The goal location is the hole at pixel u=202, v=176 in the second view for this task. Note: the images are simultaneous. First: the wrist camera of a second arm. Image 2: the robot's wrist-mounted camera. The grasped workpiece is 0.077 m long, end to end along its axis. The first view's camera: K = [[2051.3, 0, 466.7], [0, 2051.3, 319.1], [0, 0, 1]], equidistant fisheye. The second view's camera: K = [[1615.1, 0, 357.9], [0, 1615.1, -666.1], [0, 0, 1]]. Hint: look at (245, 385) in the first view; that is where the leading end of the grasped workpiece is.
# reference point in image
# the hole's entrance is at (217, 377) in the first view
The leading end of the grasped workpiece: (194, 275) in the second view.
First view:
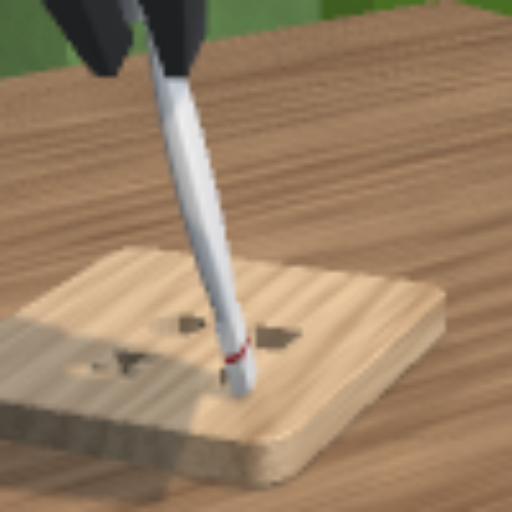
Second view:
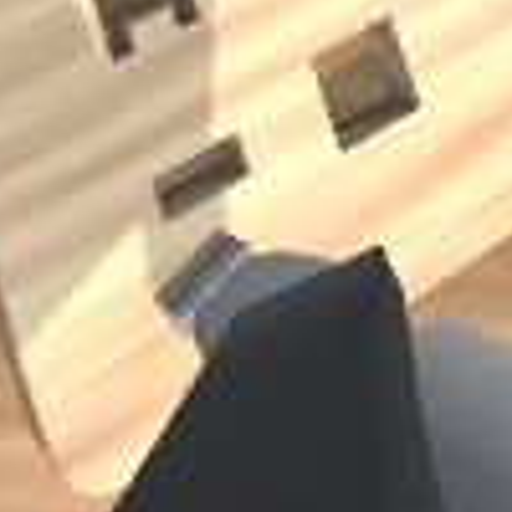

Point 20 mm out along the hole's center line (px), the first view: (209, 234)
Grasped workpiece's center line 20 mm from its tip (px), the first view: (209, 243)
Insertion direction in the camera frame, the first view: [0.01, 0.93, 0.36]
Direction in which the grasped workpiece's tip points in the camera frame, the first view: [0.19, 0.91, 0.36]
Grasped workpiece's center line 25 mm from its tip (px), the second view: (283, 331)
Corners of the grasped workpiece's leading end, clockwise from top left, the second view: (216, 228), (236, 253), (171, 323), (152, 297)
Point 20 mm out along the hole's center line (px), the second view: (306, 244)
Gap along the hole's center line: 1 mm
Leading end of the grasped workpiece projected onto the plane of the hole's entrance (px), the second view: (190, 271)
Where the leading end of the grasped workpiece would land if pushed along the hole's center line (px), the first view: (246, 392)

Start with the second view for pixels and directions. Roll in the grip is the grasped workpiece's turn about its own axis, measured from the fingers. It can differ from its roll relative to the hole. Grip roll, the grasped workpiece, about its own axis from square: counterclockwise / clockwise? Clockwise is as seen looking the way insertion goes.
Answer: Counterclockwise

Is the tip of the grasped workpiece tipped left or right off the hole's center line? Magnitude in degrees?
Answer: 7° right

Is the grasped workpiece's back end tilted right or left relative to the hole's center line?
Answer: Left

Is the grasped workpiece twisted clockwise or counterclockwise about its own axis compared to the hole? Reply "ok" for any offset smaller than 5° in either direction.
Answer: Counterclockwise

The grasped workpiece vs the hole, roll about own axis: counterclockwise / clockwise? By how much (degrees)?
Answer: 18° counterclockwise

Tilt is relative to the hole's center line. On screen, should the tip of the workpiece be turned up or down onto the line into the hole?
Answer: up

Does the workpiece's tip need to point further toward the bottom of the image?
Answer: No

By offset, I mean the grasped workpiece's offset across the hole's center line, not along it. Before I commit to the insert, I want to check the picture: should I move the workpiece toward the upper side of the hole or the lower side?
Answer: Move it toward the upper side in the picture.

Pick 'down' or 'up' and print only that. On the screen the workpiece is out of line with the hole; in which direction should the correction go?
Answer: up

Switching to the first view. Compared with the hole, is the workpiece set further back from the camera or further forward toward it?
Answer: Further forward

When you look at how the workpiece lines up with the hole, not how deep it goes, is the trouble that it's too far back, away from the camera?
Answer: No
